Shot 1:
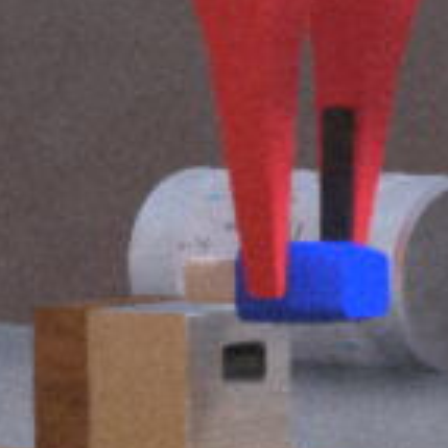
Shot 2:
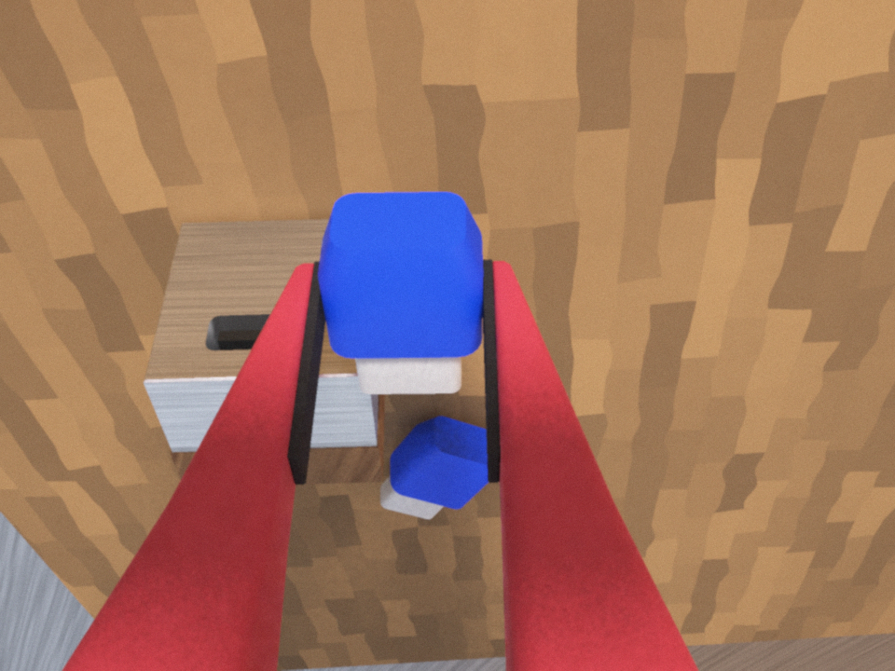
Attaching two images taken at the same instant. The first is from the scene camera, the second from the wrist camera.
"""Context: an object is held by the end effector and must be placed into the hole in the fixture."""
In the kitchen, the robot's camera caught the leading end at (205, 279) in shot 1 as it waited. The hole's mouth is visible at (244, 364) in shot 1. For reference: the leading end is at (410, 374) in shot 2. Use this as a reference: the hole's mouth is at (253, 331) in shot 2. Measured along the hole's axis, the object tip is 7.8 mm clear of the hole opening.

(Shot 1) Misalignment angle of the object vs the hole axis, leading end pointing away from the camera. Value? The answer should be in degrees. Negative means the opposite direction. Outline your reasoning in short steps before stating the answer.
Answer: If it were straight, the object would be seen about 60° from end-on
It's seen about 60° from end-on
Its back end leans 60 - 60 = 0°
Answer: 0
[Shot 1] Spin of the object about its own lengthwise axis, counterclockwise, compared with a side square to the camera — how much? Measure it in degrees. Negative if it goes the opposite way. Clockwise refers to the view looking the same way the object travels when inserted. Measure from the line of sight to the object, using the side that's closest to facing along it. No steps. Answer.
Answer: 2
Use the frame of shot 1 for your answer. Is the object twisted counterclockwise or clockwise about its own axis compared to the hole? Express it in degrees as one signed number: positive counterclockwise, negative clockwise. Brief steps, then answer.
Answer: Across its leading end, its midline runs from (204, 301) to (205, 257)
Matched to the hole, that would run from (205, 301) to (205, 257)
So it's rolled about 2° clockwise
Answer: -2
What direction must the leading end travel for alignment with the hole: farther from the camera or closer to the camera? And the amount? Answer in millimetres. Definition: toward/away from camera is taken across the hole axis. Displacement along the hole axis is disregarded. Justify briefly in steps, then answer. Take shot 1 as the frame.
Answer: Shot 1: leading end at (205, 279), hole at (244, 364)
Shot 2: leading end at (410, 374), hole at (253, 331)
Let g be the gap along the axis, d the offset away from shot 1's camera, and s the offset downward in shot 1
s ≈ -14.4 mm
In shot 1 it looks -7.2 mm out along the axis: 0.87 g + 0.5 d + 0.01 s = -7.2
In shot 2 it looks 20.8 mm across the axis (right is positive): -0.93 d + 0.37 s = 20.8
Solving: g = 8.0 mm, d = -28.1 mm
Answer: farther, 28.1 mm
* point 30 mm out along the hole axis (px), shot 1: (394, 370)
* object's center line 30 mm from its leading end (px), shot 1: (362, 284)
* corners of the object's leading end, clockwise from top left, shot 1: (182, 257), (227, 256), (227, 300), (182, 302)
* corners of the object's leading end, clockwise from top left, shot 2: (362, 356), (461, 355), (461, 394), (358, 395)
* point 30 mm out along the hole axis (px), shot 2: (218, 192)
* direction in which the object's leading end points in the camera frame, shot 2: [0.02, 0.66, 0.75]
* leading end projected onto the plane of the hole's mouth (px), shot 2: (412, 406)
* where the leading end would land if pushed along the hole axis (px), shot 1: (165, 277)
